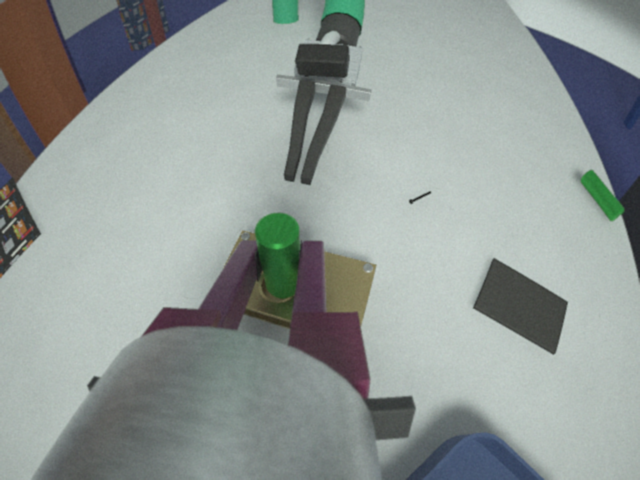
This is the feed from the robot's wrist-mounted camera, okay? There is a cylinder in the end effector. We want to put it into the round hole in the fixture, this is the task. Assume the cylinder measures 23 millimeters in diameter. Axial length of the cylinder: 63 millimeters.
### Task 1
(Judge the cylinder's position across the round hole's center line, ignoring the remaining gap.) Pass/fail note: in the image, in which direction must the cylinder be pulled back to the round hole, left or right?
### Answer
Left
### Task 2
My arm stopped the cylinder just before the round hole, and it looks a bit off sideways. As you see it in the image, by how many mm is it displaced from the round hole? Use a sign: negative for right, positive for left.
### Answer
-3.3 mm
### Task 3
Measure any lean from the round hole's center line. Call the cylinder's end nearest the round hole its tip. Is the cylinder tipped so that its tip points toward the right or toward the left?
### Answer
Its tip points toward the left.
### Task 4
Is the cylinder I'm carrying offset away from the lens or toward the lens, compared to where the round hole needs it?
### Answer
It's offset toward the lens.
